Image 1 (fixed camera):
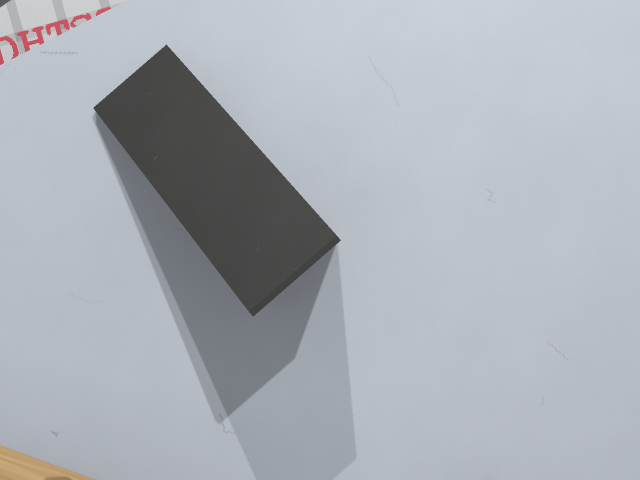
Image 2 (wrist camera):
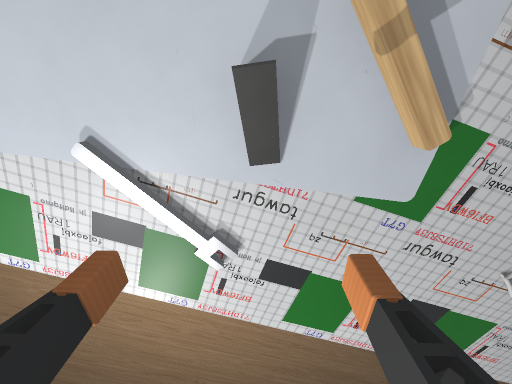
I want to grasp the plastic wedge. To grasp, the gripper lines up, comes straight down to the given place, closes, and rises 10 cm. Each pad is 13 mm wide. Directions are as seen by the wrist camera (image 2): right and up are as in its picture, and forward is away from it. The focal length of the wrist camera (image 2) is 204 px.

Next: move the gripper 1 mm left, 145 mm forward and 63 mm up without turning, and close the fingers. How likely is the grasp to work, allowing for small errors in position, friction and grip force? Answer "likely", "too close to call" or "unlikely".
unlikely
